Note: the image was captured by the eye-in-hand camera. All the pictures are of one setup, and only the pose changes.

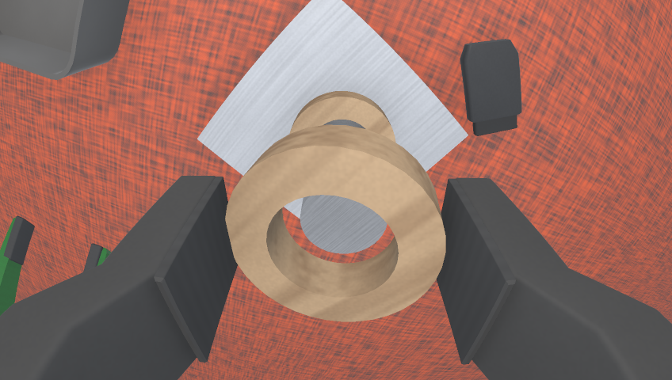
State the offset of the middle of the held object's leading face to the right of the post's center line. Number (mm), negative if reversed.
-1.1
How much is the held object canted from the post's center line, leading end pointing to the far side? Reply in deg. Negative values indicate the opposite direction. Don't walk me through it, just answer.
0.6
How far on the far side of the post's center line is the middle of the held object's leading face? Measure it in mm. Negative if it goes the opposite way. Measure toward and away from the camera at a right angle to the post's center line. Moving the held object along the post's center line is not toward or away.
-8.1

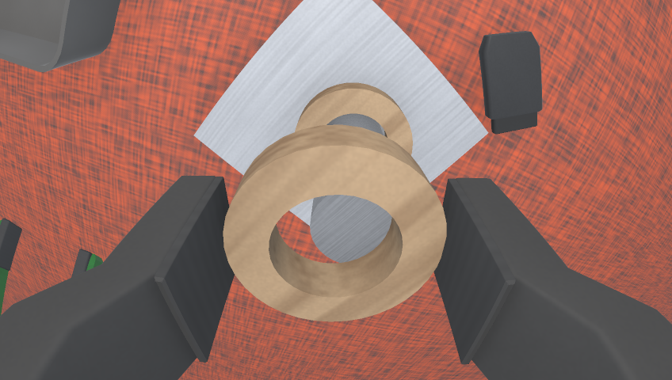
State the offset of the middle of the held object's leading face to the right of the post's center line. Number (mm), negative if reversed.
-5.4
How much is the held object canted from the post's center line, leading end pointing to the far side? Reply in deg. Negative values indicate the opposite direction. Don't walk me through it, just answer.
0.8
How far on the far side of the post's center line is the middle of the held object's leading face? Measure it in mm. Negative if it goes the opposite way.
-3.3

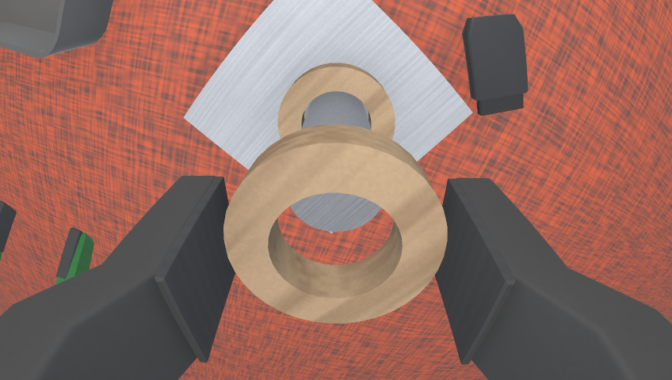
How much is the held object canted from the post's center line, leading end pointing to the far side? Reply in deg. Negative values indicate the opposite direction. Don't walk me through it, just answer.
2.7
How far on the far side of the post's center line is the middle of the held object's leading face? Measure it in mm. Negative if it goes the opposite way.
3.0

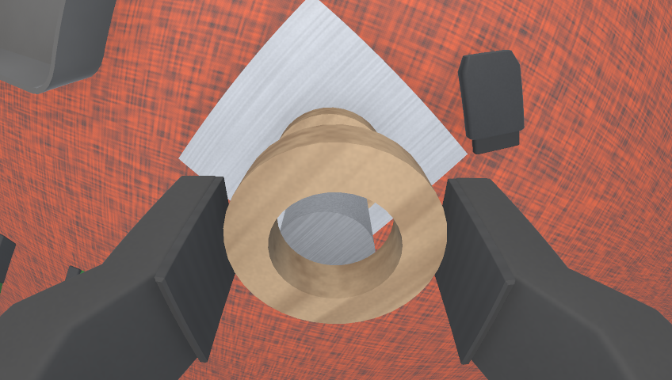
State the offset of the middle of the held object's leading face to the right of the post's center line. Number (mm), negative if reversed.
1.8
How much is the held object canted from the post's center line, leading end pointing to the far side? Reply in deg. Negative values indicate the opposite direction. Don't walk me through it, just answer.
0.0
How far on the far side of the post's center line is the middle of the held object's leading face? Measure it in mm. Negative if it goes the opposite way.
-8.6

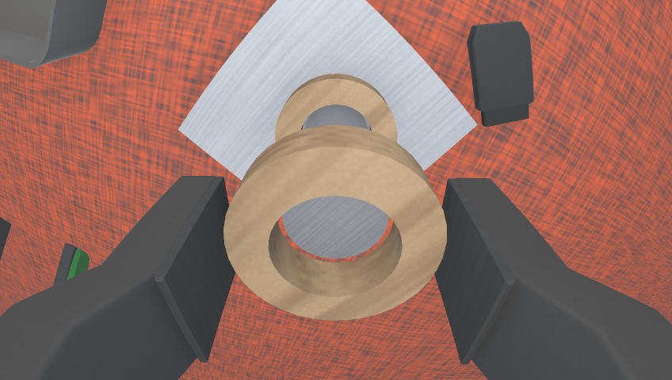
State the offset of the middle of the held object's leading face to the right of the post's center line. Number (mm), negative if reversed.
0.0
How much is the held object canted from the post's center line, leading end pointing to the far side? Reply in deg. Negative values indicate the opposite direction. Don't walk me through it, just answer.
0.0
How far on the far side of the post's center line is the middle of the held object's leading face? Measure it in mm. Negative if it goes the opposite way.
0.0

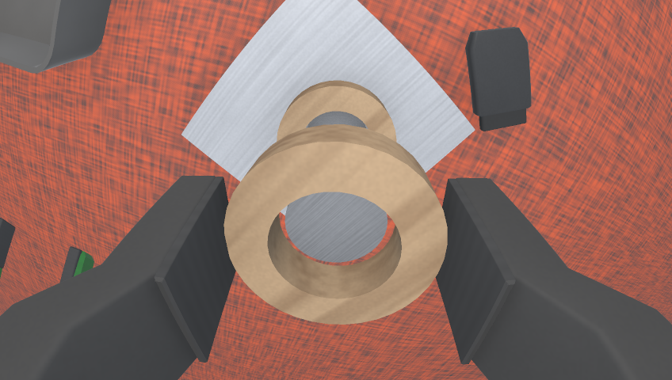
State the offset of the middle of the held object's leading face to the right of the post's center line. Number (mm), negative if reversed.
0.1
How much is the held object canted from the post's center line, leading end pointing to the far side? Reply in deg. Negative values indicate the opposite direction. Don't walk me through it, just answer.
3.5
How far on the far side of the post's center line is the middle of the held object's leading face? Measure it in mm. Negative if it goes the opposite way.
-2.2

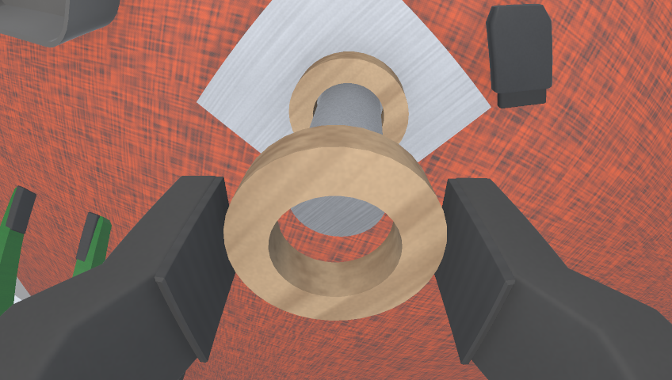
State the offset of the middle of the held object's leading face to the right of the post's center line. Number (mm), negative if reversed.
0.2
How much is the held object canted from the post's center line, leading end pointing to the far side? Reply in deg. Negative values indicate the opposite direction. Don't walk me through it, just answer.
7.7
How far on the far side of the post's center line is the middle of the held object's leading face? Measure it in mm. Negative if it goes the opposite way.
0.0

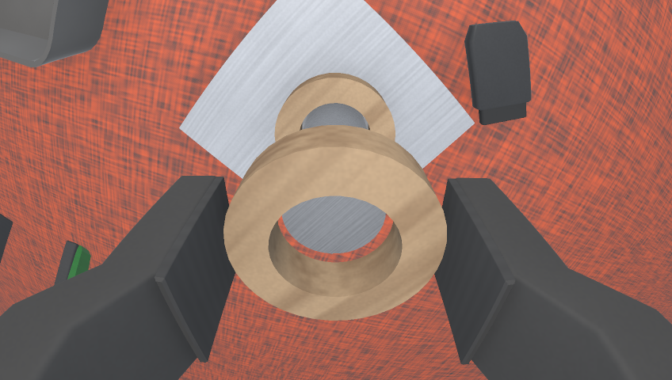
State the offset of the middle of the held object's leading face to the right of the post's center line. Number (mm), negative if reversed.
0.4
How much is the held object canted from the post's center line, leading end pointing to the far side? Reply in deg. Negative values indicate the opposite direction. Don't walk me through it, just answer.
0.0
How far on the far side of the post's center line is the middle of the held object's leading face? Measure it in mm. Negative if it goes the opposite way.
0.1
